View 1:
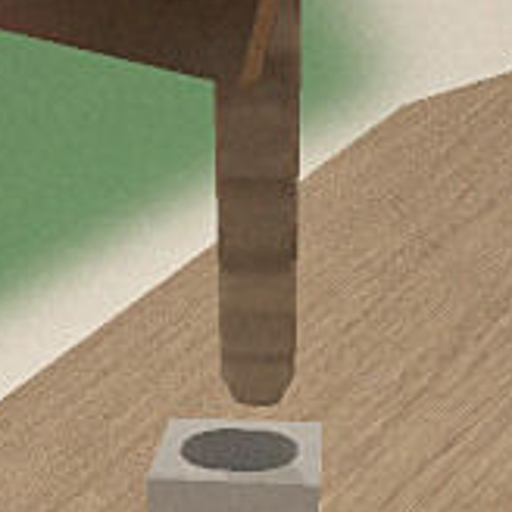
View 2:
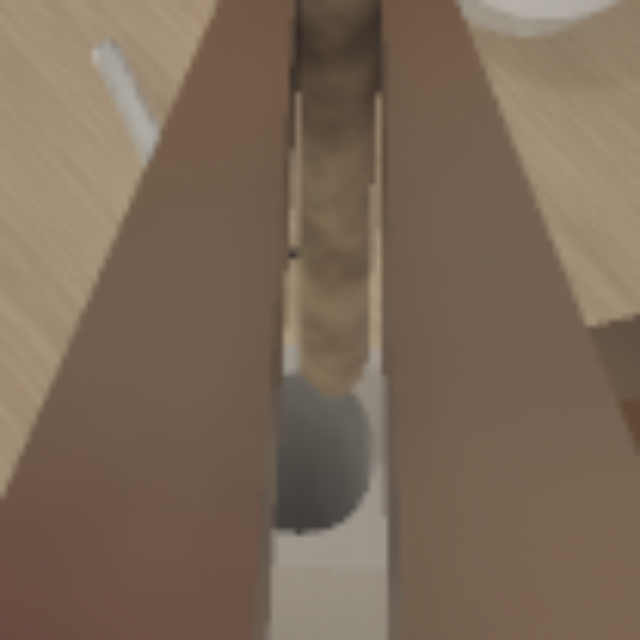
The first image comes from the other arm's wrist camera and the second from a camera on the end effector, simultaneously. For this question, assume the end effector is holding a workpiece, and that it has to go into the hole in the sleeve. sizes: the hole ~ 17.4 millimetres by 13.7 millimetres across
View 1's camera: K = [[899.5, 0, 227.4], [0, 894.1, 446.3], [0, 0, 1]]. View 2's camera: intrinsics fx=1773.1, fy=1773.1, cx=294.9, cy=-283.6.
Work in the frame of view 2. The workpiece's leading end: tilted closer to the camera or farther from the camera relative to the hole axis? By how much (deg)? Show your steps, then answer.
If it were straight, the workpiece would be seen about 34° from end-on
It's seen about 34° from end-on
Its rear end leans 34 - 34 = 0°
So: 0°
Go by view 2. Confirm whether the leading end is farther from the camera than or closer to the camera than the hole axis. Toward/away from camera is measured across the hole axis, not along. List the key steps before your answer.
View 2: leading end at (332, 368), hole at (301, 449)
View 1: leading end at (257, 400), hole at (239, 449)
Let g be the gap along the axis, d the offset away from view 2's camera, and s the offset to the right in view 2
s ≈ 3.0 mm
In view 2 it looks 7.3 mm out along the axis: 0.53 g + 0.85 d - 0.01 s = 7.3
In view 1 it looks 6.8 mm out along the axis: 0.89 g - 0.04 d - 0.45 s = 6.8
Solving: g = 9.3 mm, d = 2.8 mm
So: Farther
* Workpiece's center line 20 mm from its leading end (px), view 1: (257, 257)
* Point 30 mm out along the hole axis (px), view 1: (236, 245)
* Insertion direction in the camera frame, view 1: [0.02, 0.89, 0.45]
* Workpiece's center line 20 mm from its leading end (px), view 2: (334, 237)
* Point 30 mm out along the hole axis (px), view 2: (300, 258)
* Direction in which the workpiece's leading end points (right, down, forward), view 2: [0.00, 0.81, 0.59]
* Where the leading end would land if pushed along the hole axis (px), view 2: (332, 423)
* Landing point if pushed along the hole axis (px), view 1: (257, 459)
